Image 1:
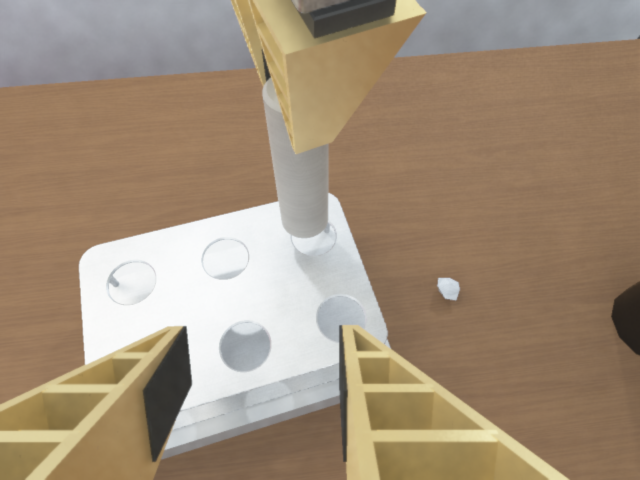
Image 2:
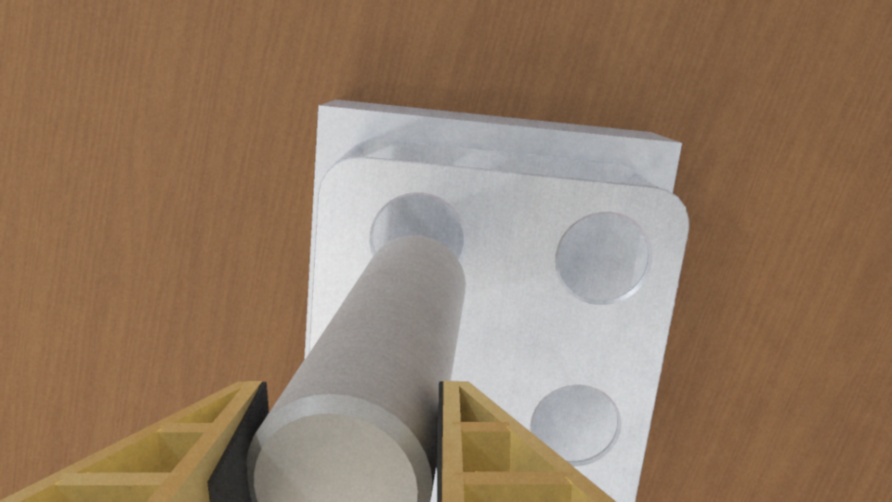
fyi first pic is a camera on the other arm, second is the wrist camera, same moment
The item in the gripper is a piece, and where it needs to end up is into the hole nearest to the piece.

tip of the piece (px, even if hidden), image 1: (304, 220)
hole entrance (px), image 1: (313, 235)
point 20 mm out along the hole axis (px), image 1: (313, 220)
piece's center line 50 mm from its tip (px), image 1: (301, 165)
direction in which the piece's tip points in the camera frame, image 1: [0.01, 0.53, 0.85]
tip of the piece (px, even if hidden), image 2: (416, 282)
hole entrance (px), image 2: (418, 240)
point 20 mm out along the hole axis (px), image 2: (415, 257)
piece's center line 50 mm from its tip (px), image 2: (388, 352)
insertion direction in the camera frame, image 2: [0.01, -0.26, 0.97]
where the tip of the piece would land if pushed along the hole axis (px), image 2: (419, 259)
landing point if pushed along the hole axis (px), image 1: (305, 238)
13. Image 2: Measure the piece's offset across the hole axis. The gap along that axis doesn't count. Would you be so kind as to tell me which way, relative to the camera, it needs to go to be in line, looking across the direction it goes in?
Toward the camera
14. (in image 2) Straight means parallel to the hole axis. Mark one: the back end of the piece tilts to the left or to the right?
left
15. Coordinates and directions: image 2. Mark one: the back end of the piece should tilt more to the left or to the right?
right
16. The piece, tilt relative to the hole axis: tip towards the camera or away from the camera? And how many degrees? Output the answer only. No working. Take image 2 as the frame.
towards, 1 degree
